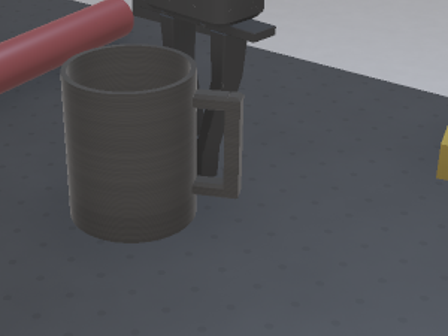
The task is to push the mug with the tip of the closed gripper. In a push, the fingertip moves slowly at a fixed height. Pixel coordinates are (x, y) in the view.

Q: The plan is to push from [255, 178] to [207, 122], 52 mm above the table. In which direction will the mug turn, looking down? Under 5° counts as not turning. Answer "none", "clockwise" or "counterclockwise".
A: counterclockwise
